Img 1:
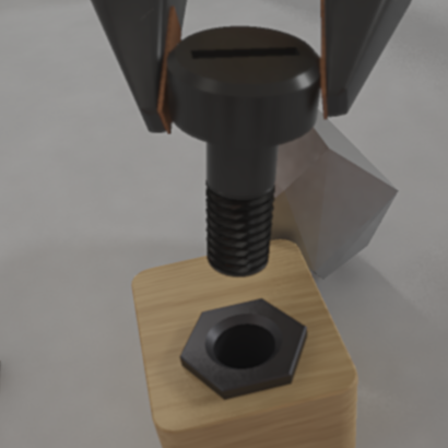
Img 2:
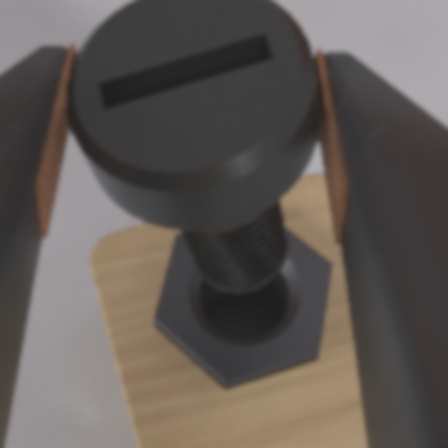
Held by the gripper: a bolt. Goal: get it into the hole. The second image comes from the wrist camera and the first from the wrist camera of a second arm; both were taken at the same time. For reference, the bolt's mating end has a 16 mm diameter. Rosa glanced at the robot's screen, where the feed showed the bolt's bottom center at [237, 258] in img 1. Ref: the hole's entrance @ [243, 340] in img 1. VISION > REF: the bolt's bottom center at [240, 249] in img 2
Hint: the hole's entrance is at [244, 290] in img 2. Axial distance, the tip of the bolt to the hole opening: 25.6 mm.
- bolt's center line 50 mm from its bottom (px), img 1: [245, 54]
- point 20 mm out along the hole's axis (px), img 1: [235, 285]
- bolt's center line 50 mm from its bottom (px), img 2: [185, 72]
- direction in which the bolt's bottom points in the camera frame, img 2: [0.16, 0.55, 0.82]
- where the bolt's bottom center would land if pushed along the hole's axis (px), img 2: [239, 308]
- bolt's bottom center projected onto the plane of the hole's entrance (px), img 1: [248, 331]
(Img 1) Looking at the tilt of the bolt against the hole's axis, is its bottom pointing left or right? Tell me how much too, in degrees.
left, 8°
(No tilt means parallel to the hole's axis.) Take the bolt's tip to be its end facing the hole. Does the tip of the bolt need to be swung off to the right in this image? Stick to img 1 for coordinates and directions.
Yes.
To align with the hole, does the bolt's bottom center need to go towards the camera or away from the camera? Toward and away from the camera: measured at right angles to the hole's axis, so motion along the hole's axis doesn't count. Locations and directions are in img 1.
towards
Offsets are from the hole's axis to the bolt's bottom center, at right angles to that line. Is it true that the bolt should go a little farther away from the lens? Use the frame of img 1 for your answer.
No
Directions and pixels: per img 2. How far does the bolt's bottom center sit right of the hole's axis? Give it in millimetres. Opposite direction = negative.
-0.8
